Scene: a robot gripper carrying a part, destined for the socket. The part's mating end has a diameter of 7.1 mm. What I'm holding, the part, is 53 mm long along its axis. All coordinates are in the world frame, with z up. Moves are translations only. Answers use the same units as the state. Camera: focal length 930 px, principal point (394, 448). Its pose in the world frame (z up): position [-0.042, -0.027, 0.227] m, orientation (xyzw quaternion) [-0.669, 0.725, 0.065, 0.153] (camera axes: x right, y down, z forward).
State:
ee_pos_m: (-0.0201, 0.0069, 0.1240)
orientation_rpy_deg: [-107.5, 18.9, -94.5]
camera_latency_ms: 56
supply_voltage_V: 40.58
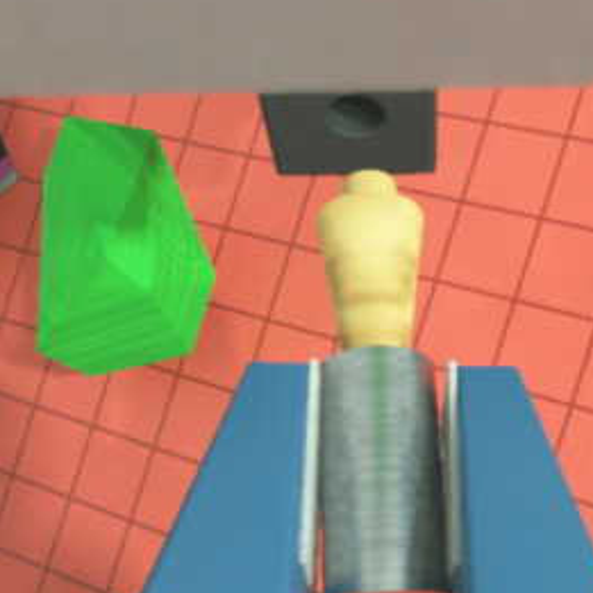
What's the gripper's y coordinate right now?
0.0069
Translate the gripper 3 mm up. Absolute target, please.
(-0.0201, 0.0069, 0.1270)
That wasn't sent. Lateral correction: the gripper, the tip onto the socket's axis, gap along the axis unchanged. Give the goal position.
(-0.0201, 0.0088, 0.1240)
